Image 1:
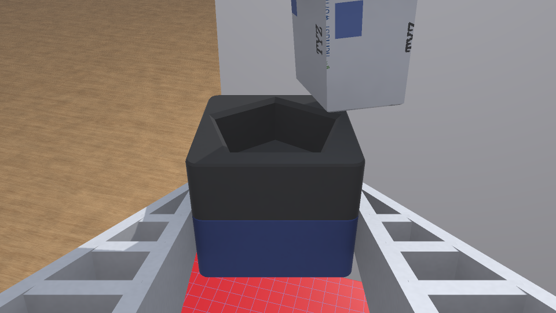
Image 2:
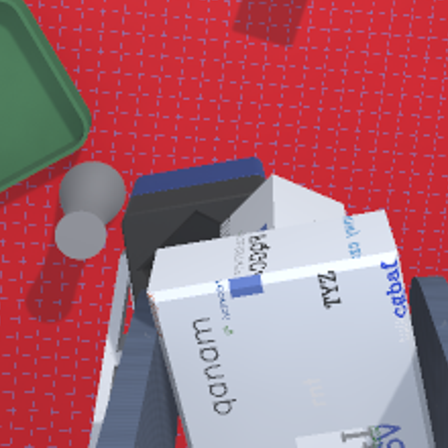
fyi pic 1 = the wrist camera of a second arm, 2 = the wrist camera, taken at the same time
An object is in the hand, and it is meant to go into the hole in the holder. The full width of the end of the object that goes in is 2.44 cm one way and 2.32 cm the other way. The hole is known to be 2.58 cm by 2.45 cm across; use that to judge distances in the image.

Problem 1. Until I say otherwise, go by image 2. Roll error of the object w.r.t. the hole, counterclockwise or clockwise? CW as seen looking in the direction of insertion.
counterclockwise
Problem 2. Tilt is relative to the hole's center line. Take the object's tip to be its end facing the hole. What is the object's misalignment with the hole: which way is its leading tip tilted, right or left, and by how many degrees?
Right, 5 degrees
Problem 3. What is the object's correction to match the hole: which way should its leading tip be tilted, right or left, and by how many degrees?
Left, 5 degrees
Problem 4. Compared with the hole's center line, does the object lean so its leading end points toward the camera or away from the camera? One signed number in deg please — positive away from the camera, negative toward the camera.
-11
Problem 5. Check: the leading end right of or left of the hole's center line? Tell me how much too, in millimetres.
16.6 mm right
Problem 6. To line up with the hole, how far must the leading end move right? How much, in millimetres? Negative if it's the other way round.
-16.6
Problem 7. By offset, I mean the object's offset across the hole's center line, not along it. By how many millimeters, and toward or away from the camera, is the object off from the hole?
10.2 mm toward the camera.
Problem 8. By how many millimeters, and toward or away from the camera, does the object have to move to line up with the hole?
10.2 mm away from the camera.
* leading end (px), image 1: (354, 84)
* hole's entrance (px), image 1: (275, 123)
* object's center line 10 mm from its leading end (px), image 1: (355, 40)
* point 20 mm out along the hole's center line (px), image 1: (275, 21)
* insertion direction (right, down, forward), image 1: [0.00, 0.87, 0.49]
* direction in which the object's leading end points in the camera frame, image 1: [0.09, 0.76, 0.64]
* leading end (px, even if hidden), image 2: (285, 230)
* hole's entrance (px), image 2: (207, 281)
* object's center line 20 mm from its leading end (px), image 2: (289, 296)
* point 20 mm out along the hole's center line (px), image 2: (207, 331)
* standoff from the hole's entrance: 5.0 mm
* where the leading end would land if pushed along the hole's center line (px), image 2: (282, 221)
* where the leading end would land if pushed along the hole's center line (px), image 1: (352, 105)
